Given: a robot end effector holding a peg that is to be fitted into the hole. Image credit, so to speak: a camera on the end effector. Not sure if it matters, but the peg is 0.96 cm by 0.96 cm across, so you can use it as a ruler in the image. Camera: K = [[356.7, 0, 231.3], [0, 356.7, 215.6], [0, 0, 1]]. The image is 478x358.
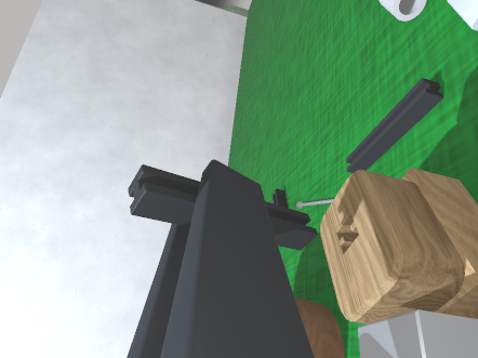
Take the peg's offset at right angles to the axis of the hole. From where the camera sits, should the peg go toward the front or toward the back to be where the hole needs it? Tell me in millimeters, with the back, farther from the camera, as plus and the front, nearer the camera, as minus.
-2.1 mm

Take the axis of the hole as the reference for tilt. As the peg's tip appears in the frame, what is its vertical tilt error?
Tip tilted down

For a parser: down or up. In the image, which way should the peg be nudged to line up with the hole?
up

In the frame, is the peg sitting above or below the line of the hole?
Below

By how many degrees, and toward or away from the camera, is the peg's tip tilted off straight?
23 degrees, away from the camera.

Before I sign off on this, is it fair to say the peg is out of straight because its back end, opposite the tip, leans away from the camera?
No
